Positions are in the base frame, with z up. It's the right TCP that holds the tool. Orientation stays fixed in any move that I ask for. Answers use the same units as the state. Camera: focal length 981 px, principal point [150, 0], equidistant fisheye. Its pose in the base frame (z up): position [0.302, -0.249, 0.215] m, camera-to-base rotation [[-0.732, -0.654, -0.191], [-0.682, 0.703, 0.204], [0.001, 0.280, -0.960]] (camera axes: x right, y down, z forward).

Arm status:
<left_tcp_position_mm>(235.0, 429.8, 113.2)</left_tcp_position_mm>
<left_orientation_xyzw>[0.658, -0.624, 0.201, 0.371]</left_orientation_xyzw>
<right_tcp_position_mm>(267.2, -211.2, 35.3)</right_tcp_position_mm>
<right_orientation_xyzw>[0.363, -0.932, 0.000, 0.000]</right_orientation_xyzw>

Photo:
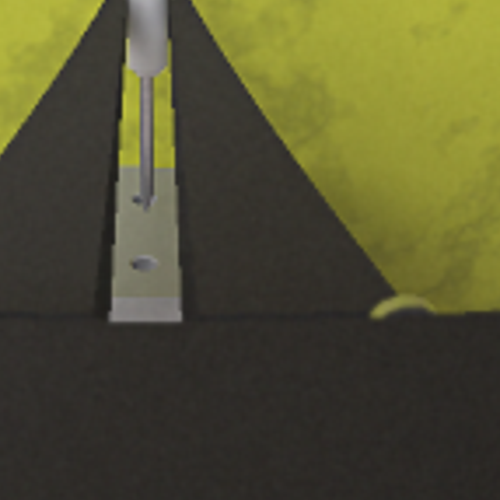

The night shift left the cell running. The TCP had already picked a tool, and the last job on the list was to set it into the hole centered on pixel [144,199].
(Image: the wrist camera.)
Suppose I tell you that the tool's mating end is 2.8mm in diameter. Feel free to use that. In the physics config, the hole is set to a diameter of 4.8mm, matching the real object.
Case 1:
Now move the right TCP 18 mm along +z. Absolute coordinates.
(267.2, -211.2, 53.3)
